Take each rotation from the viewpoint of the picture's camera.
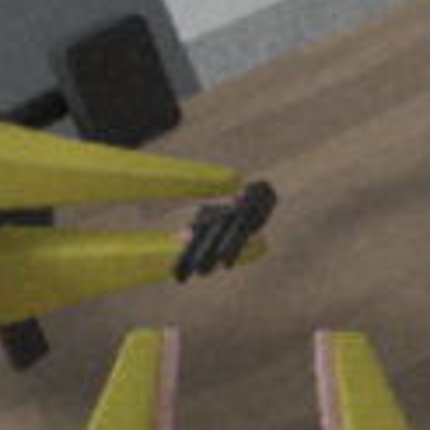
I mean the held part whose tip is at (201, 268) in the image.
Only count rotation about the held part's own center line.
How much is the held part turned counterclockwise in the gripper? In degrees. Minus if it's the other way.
7
